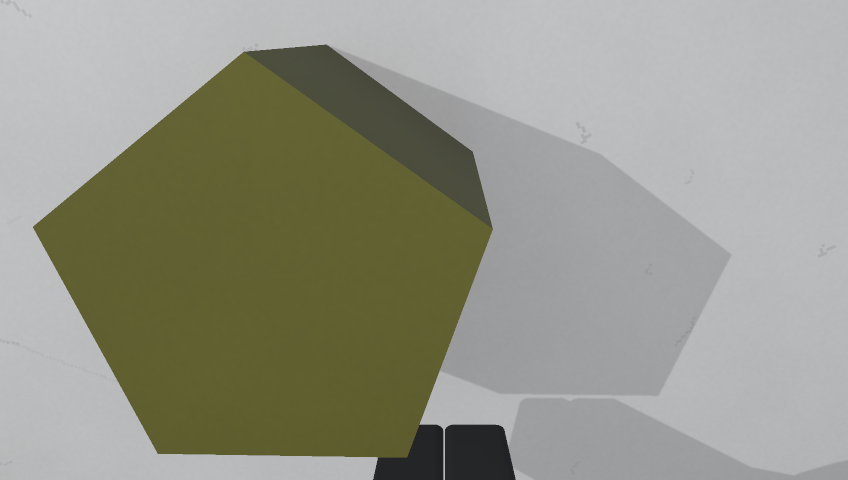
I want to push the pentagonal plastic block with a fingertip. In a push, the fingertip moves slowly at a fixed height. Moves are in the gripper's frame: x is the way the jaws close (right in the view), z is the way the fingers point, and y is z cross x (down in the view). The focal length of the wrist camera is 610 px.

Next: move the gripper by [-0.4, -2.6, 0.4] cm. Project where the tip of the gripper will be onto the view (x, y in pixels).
[412, 308]

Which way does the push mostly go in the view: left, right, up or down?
up

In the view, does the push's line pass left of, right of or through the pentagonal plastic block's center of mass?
Right of it

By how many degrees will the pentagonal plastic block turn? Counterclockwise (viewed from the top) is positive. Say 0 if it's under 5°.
14
